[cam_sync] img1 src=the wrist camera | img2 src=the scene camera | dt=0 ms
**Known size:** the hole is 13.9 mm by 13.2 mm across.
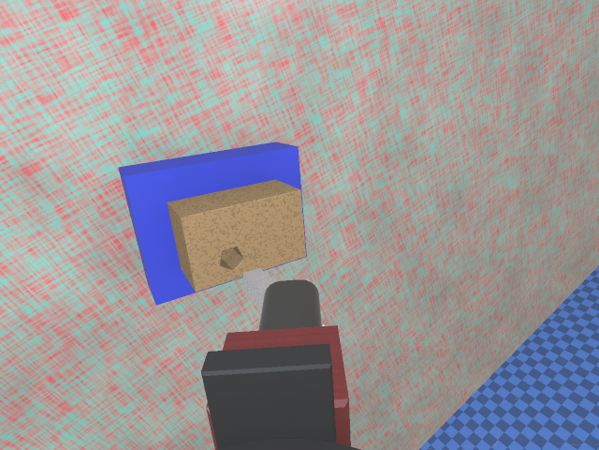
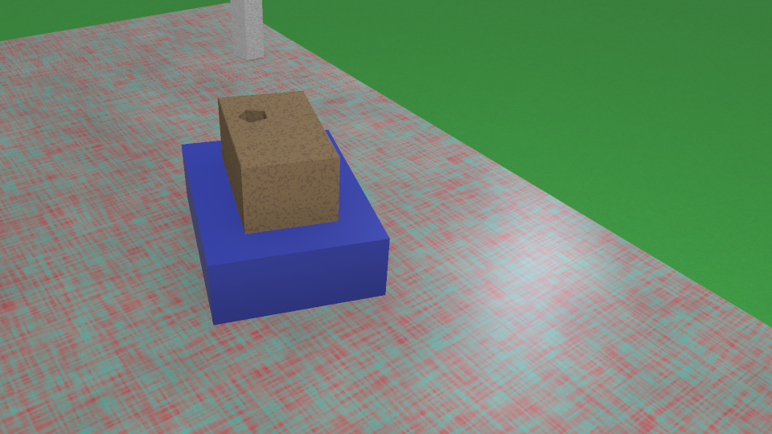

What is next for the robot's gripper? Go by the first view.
It's lined up and straight, so slide it straight in.
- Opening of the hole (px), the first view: [231, 258]
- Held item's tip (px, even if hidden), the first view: [252, 280]
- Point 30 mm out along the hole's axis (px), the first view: [252, 280]
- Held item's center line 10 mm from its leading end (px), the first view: [261, 288]
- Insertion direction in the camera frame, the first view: [-0.49, -0.27, 0.83]
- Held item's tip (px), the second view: [249, 55]
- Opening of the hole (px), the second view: [252, 115]
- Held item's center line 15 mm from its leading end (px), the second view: [248, 23]
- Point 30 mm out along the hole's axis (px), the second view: [249, 55]
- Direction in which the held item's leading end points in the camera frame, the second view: [-0.06, 0.82, 0.57]
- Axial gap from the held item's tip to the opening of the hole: 3.0 cm
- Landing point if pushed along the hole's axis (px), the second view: [252, 115]
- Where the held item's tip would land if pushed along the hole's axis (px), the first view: [231, 259]
